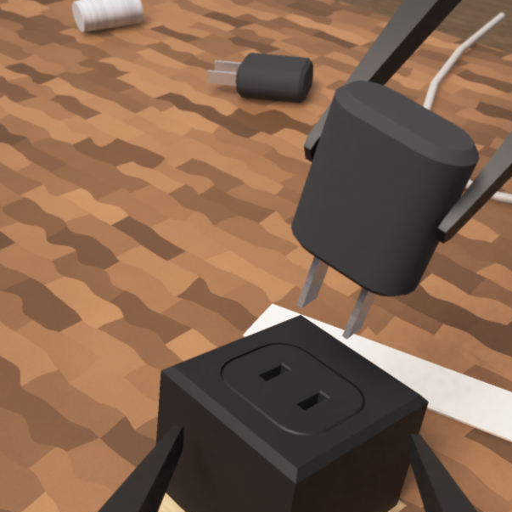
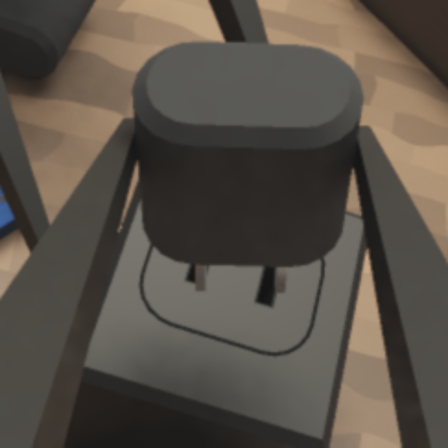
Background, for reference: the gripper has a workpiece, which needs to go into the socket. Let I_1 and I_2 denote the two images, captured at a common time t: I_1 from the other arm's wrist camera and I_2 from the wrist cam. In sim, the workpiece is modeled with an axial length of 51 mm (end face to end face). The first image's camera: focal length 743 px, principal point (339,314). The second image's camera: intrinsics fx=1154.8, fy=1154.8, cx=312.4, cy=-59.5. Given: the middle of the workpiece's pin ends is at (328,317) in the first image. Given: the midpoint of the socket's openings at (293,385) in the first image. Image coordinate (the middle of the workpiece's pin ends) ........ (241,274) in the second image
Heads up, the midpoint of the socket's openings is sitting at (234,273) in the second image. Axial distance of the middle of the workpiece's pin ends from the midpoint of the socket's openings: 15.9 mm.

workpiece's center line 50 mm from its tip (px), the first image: (408,119)
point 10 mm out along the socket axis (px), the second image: (245,247)
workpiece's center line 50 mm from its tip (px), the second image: (248,88)
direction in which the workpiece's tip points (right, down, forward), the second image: [-0.06, 0.69, 0.72]
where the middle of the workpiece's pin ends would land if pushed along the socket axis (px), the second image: (223,315)
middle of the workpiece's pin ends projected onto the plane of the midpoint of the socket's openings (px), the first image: (317,373)
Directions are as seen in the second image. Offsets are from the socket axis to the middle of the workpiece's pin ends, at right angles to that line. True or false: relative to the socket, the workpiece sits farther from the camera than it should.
False
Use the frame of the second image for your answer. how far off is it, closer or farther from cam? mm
closer, 8.0 mm
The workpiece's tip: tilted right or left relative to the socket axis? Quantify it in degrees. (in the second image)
right, 10°
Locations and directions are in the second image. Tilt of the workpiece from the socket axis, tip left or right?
right
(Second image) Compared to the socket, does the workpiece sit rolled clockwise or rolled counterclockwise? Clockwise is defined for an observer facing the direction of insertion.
counterclockwise
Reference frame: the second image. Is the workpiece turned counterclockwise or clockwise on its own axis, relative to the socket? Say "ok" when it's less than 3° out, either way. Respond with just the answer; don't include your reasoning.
counterclockwise
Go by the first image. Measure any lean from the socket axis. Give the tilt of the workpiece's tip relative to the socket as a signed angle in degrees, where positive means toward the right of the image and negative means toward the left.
-8°
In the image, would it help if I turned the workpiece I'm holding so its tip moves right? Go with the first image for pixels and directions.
Yes
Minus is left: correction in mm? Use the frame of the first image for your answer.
-5.0 mm
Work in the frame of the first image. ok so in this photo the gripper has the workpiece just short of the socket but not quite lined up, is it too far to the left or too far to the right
too far to the right
